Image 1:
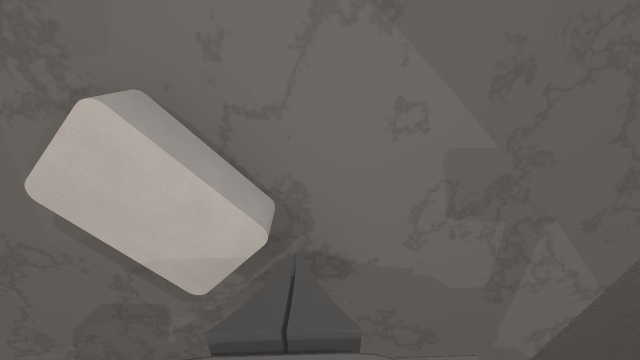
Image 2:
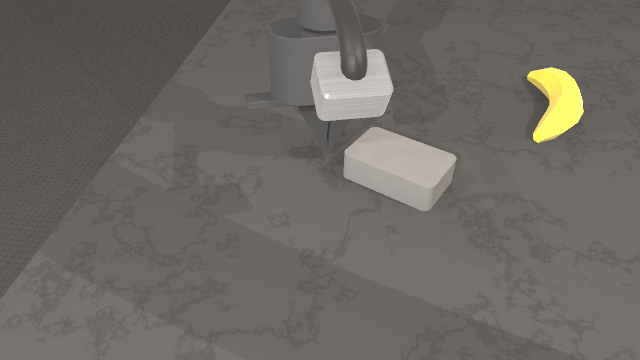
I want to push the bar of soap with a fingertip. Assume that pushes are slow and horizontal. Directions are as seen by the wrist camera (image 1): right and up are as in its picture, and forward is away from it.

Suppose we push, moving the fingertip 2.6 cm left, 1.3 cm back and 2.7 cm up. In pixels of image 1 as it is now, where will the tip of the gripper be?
(235, 214)

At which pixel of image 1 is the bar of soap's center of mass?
(168, 200)

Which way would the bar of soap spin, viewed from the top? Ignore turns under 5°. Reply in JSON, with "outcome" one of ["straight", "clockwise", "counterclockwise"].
{"outcome": "counterclockwise"}

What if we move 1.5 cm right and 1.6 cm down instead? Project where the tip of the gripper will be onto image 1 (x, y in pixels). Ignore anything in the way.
(325, 296)

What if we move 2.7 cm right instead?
(350, 264)

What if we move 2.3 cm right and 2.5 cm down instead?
(343, 315)

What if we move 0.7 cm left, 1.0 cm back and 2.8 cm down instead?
(279, 331)

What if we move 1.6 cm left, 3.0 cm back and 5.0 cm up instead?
(248, 159)
